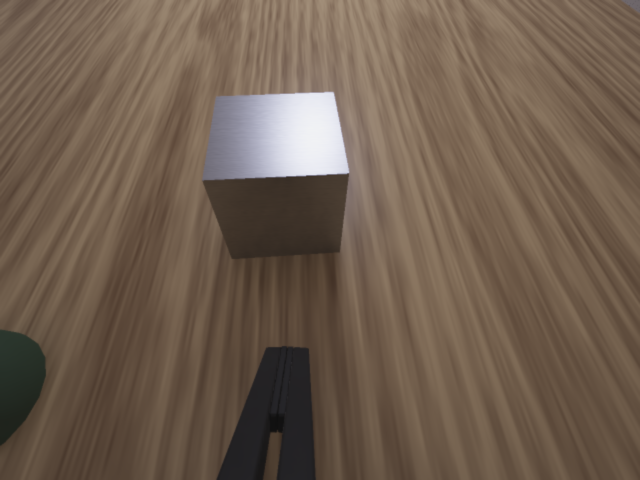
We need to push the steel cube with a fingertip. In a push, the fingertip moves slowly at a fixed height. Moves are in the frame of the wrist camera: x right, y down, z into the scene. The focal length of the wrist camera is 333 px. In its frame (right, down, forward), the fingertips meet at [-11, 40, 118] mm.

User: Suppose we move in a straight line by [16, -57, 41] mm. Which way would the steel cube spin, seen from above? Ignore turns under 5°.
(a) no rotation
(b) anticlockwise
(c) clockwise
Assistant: b

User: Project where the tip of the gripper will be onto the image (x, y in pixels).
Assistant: [329, 205]

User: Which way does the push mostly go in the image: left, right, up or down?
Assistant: up

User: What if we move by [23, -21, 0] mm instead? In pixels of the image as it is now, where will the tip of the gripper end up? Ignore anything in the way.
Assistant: [353, 292]

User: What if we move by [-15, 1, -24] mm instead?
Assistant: [227, 384]

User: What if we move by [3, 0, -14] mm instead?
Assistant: [291, 369]

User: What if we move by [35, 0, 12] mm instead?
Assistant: [380, 342]

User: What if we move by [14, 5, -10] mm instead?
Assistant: [328, 377]
